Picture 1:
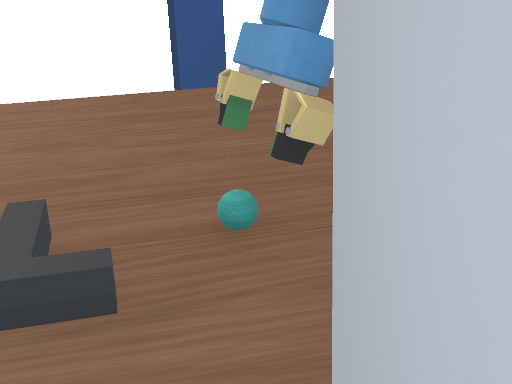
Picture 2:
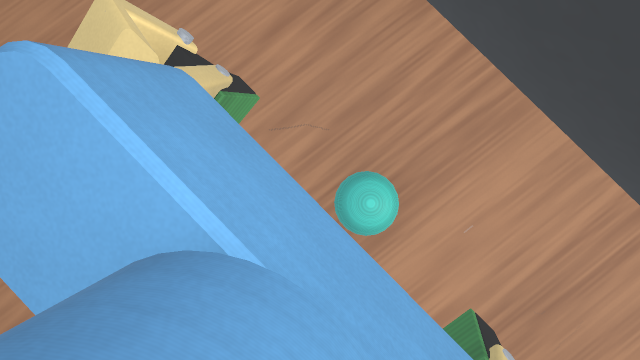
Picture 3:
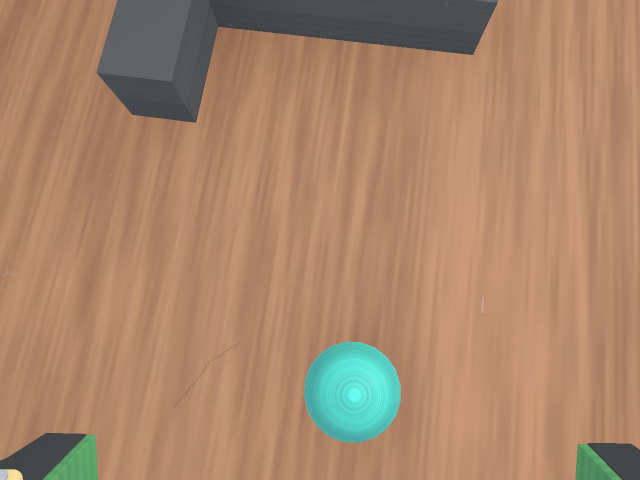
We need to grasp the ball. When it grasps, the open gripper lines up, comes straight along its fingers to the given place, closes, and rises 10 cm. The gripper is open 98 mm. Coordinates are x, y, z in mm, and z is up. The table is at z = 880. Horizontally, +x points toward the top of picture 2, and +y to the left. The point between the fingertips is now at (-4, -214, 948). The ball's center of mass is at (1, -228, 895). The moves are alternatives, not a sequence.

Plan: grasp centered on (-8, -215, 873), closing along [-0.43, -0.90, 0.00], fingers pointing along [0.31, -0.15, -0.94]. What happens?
A finger hits the table on the way in.

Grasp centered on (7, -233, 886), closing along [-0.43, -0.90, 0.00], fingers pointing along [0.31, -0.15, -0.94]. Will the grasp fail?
No.

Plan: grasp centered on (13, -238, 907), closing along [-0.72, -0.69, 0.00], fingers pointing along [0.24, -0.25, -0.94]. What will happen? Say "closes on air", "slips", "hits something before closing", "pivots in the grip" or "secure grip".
slips

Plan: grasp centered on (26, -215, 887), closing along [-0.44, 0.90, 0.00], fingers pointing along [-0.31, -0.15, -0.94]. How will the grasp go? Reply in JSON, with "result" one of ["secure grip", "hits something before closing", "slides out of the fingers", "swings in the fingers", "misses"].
{"result": "misses"}

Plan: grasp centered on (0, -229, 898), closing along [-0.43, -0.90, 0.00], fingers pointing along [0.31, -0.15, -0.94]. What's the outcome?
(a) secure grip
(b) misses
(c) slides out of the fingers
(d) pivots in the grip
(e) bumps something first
a

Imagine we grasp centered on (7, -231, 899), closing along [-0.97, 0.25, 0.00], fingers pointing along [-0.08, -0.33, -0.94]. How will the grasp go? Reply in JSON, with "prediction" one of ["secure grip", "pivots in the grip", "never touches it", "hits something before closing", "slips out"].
{"prediction": "secure grip"}

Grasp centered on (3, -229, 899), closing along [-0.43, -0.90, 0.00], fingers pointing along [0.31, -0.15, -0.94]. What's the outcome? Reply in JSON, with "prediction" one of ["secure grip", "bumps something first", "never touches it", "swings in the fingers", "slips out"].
{"prediction": "secure grip"}

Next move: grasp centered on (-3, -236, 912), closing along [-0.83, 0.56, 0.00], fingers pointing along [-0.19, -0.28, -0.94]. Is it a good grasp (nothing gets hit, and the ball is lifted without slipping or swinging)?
No.

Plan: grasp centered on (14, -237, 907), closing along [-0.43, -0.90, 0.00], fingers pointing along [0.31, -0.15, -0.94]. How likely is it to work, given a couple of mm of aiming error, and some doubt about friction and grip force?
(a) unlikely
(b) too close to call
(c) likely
b

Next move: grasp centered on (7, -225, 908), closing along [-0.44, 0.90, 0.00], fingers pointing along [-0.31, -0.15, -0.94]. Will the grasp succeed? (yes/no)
no

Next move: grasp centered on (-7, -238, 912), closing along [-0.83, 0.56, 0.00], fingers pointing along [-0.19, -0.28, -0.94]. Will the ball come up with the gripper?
No

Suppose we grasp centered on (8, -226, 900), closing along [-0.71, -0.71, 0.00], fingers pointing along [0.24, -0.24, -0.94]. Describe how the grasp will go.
It's held firmly, and lifts cleanly.

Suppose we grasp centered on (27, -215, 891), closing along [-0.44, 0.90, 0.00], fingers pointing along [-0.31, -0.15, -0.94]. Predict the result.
The fingers miss it, and close on air.
